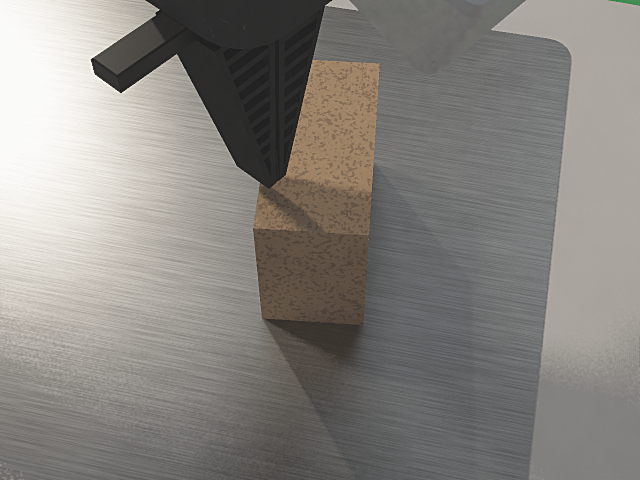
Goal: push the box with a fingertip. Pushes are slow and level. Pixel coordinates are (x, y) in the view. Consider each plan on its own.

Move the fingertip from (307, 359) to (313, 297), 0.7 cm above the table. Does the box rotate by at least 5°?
No

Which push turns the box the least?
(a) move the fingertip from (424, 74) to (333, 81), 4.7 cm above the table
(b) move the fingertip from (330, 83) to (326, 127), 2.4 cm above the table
(b)
